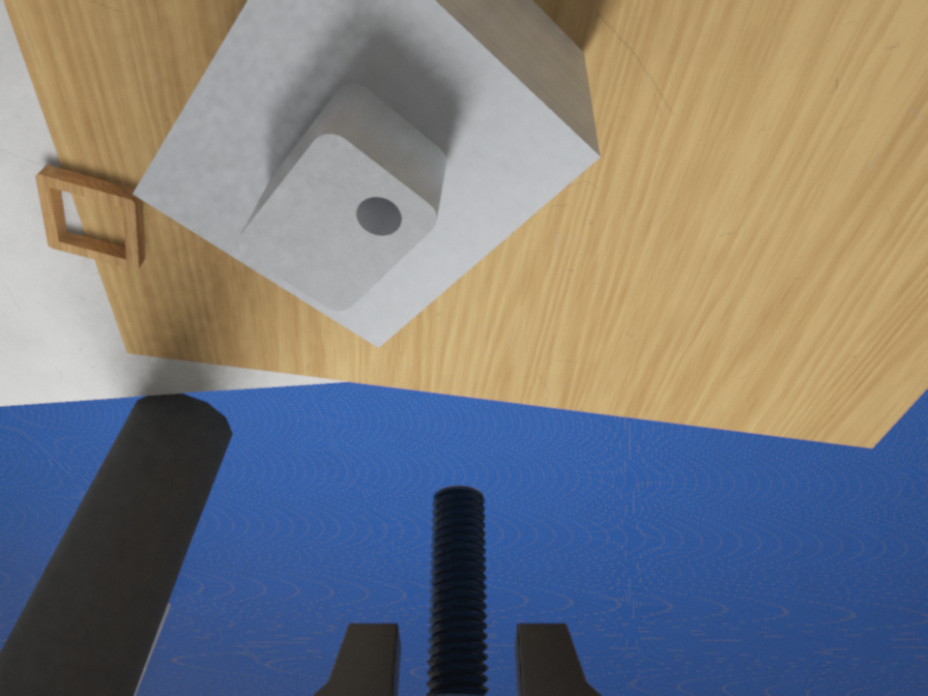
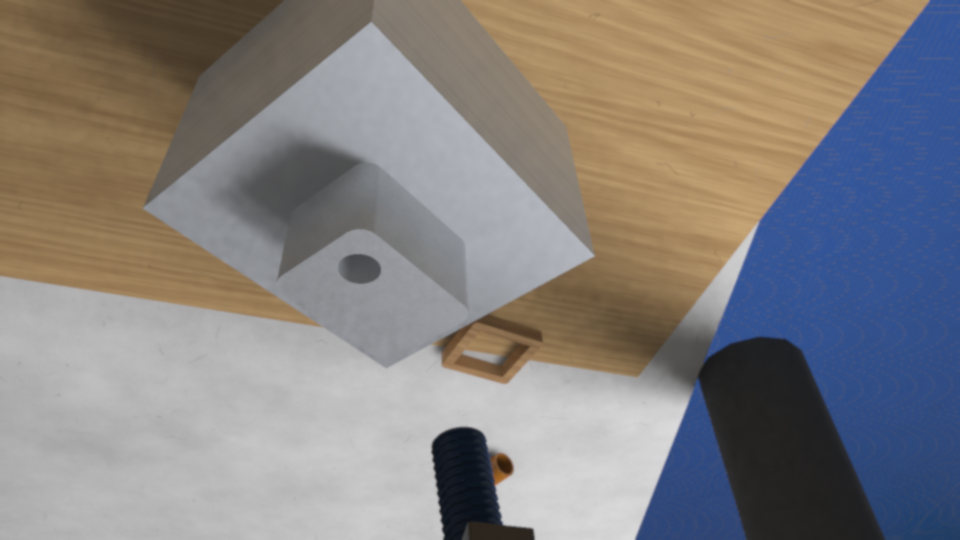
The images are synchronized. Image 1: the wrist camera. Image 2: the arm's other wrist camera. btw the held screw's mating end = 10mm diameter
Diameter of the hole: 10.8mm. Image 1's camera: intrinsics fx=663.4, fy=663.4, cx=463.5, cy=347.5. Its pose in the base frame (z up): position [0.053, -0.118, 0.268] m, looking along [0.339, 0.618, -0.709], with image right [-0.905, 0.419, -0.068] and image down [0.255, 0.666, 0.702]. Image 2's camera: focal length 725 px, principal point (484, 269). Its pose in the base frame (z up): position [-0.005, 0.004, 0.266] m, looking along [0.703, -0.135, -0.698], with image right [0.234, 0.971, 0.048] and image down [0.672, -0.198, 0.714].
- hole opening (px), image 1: (379, 216)
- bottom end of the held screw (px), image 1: (458, 496)
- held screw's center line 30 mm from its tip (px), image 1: (457, 669)
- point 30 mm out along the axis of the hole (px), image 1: (355, 300)
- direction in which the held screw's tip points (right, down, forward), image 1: [0.00, -0.78, 0.63]
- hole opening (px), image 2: (359, 269)
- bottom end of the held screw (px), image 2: (458, 442)
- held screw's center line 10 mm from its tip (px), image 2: (467, 493)
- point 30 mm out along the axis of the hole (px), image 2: (349, 365)
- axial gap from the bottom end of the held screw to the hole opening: 0.0619 m
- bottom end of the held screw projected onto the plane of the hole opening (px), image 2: (452, 209)
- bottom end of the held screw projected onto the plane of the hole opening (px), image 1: (476, 286)

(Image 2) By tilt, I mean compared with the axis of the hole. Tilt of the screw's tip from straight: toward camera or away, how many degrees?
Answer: Away, 3°

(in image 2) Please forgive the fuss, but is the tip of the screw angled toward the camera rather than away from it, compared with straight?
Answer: No

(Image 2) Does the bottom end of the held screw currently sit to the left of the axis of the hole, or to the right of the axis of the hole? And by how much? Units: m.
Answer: right, 0.0217 m

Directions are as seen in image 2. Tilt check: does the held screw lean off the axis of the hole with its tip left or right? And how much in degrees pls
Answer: left, 7°

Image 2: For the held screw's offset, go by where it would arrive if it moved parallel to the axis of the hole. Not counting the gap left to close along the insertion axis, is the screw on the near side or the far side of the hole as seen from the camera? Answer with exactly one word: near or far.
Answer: near

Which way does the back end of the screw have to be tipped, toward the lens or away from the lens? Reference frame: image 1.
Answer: Toward the lens

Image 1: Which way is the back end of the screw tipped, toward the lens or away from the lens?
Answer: Away from the lens
